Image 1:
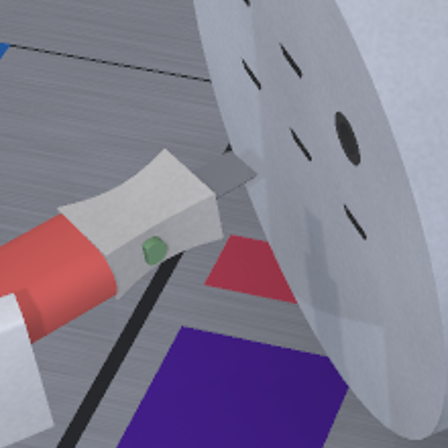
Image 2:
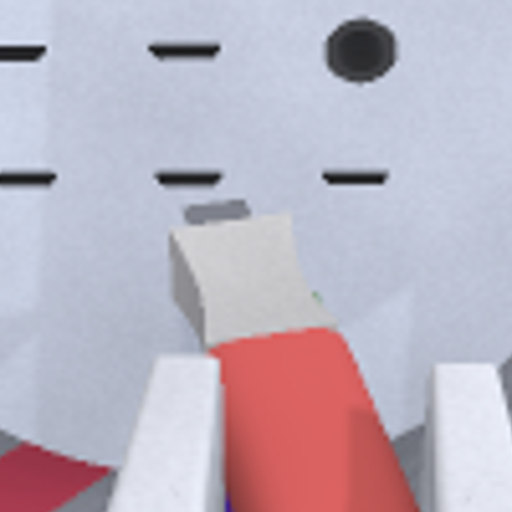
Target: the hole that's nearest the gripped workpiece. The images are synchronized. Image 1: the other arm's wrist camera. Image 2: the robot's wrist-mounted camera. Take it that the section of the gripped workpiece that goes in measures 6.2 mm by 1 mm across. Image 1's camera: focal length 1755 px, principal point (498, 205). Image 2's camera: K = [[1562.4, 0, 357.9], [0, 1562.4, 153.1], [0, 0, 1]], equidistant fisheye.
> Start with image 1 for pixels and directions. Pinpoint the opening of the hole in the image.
(301, 145)
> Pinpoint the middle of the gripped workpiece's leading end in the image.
(244, 164)
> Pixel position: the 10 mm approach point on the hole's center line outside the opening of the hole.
(233, 170)
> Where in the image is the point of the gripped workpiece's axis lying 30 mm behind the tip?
(47, 276)
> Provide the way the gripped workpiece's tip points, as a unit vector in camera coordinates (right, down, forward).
[0.75, -0.48, 0.46]
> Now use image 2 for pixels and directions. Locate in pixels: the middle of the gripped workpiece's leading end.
(213, 206)
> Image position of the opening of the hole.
(188, 179)
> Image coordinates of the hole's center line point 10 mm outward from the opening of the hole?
(186, 236)
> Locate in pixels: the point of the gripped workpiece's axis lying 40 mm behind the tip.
(321, 501)
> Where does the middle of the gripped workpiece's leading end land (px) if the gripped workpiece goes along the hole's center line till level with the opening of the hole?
(214, 155)
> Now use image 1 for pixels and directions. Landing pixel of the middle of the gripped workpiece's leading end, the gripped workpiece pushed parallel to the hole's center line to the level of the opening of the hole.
(307, 141)
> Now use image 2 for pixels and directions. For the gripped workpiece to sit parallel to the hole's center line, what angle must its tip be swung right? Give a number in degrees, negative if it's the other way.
+12
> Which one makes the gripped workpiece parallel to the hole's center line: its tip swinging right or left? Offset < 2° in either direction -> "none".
Right
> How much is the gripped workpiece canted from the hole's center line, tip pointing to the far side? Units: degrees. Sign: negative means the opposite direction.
0
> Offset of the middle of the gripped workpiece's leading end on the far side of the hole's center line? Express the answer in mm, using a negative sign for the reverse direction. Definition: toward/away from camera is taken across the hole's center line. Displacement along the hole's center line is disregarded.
-3.0
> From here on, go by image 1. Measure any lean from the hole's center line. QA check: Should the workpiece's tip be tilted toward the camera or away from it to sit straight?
The tip should be tilted 9° toward the camera.
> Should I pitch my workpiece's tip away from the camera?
No.
